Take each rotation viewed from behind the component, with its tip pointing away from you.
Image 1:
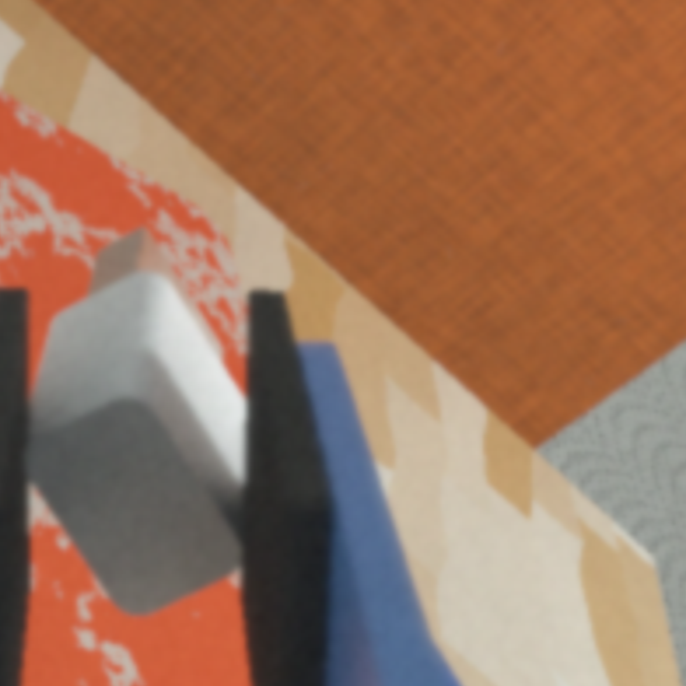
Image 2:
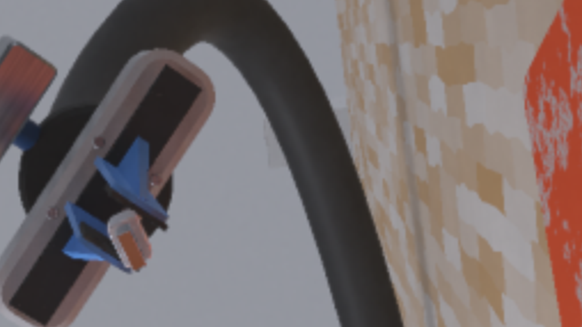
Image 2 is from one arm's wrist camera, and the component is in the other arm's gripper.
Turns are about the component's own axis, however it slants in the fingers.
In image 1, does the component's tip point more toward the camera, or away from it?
away
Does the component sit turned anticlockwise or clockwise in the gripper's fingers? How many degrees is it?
anticlockwise, 31.6°
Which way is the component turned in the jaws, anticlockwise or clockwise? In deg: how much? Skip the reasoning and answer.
anticlockwise, 31.6°
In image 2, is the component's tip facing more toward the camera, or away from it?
toward
